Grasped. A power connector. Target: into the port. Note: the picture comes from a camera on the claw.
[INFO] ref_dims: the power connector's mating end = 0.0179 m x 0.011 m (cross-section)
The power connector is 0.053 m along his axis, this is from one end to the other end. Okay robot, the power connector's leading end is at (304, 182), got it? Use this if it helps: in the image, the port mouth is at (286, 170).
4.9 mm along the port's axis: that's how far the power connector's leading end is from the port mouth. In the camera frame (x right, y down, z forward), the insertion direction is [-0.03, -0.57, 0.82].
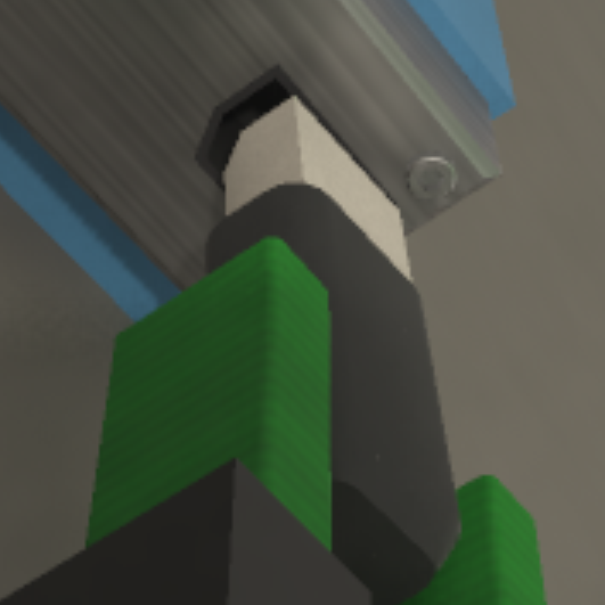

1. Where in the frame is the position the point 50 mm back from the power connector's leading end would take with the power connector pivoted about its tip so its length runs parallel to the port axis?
(312, 488)

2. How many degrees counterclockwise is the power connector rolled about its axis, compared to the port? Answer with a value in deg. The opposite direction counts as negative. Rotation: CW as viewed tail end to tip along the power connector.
0

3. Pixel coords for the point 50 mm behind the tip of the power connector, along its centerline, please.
(342, 522)

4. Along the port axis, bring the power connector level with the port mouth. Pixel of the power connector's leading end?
(304, 159)

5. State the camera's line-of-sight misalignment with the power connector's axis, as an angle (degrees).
34°

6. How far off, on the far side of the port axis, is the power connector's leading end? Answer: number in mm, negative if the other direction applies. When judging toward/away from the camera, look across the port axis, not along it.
-1.3

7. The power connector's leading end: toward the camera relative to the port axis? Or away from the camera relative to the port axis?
Toward

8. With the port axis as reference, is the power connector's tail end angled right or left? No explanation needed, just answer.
Right

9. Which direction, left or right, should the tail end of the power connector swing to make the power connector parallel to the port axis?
Left

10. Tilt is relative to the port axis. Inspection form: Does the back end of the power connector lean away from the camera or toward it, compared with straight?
The back end leans 4° away from the camera.

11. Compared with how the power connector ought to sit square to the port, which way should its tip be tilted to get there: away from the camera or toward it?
Away from the camera

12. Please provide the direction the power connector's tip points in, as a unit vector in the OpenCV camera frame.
[-0.08, -0.63, 0.77]
